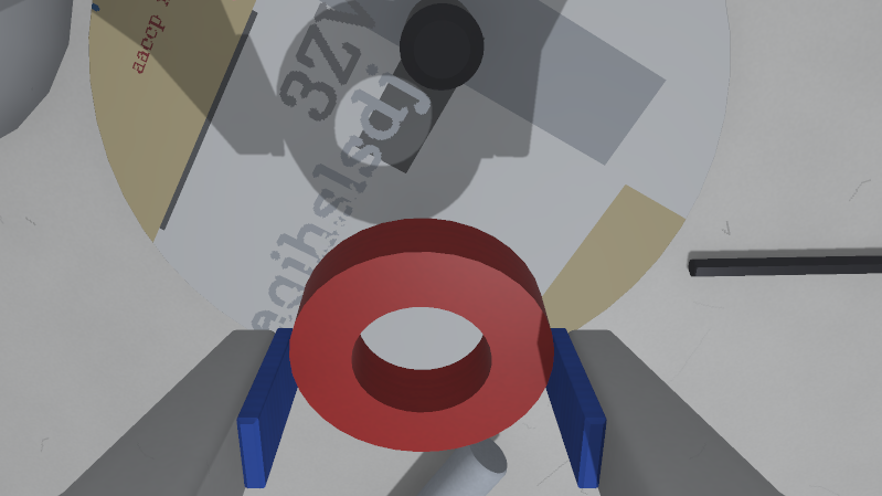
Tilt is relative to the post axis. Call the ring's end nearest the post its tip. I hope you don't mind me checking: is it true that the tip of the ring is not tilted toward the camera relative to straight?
No

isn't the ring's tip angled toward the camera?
yes

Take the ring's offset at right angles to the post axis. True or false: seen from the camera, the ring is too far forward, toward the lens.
False

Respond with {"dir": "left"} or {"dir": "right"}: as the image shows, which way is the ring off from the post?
{"dir": "left"}

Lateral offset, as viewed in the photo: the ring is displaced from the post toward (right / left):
Left
